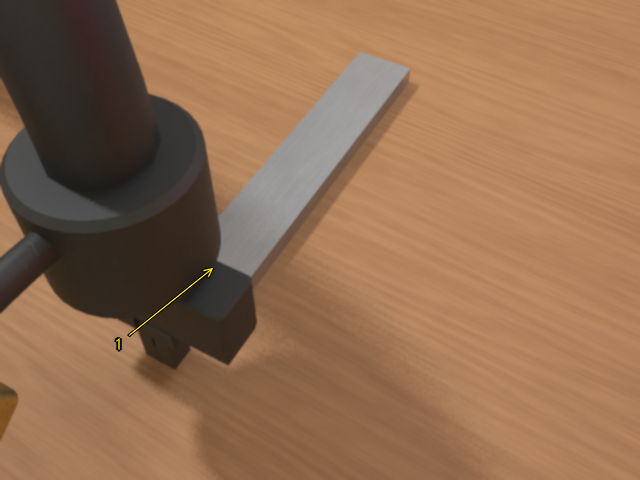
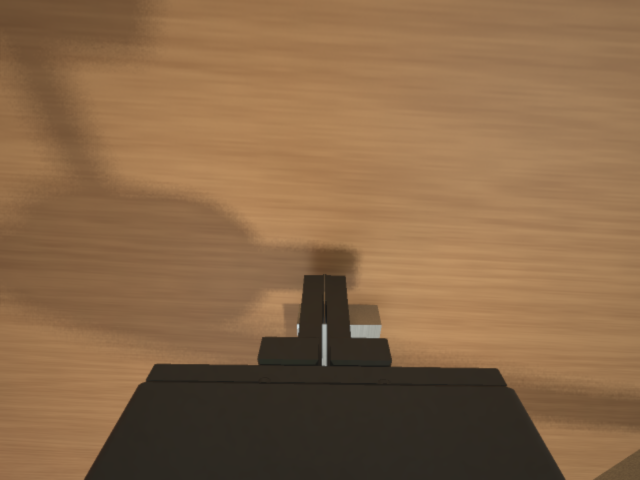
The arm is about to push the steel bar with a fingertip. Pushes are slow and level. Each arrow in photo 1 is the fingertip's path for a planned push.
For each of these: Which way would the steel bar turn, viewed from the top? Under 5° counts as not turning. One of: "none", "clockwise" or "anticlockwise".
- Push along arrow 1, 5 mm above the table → none
